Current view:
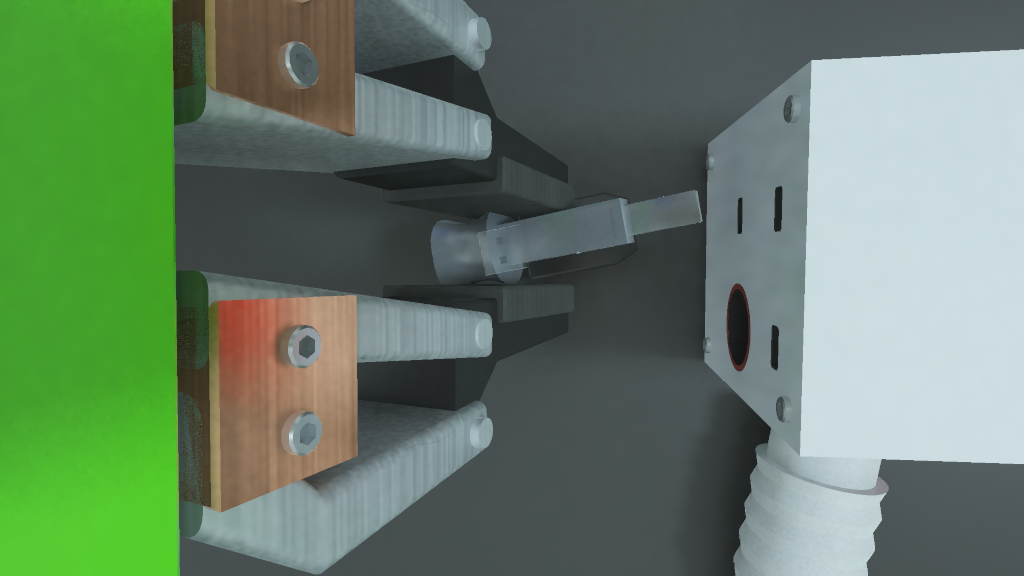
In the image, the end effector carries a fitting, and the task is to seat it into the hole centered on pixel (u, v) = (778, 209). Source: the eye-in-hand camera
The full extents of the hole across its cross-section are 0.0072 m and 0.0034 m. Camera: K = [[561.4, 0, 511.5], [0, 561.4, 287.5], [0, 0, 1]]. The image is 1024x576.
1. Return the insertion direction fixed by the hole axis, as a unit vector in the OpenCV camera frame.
[0.99, 0.00, -0.13]
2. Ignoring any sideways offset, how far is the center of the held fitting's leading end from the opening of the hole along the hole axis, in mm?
10.0 mm
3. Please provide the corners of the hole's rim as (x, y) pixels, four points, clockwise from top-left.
(775, 188), (782, 186), (781, 230), (774, 230)
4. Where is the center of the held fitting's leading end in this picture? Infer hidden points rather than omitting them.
(699, 205)
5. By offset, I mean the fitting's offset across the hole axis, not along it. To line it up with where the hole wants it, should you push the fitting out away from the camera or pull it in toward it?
Pull in
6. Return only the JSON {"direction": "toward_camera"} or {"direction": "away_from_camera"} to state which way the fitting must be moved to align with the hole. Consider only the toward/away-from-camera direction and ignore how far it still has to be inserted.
{"direction": "toward_camera"}
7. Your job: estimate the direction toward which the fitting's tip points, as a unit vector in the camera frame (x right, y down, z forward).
[0.89, -0.15, -0.43]
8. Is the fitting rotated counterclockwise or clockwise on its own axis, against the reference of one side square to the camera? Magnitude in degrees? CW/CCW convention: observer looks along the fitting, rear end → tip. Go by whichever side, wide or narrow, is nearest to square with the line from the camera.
counterclockwise, 3 degrees
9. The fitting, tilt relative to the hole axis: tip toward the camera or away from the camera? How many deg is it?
toward, 17 degrees
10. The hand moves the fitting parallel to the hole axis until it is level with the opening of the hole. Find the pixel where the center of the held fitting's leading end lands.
(753, 204)
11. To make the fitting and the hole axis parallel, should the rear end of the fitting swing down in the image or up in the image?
up
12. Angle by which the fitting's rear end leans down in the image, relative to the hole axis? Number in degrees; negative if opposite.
11
